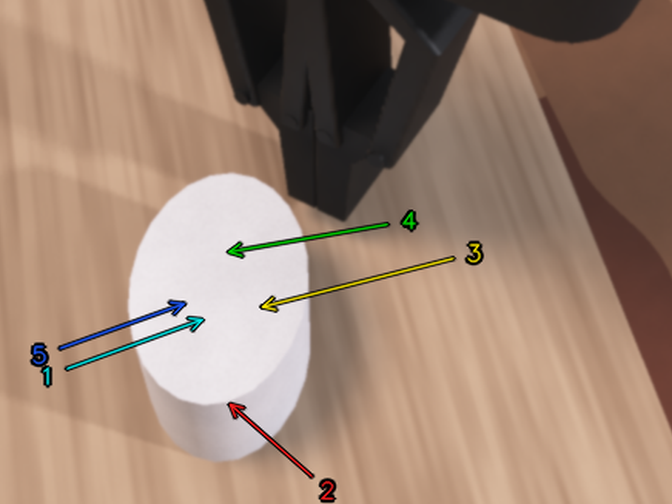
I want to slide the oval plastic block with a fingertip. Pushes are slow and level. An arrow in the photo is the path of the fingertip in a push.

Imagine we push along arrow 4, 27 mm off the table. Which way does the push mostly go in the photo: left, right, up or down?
left

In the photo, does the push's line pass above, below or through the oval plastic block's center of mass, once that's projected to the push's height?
Above it

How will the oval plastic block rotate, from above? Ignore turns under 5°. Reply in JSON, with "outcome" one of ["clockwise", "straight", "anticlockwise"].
{"outcome": "anticlockwise"}
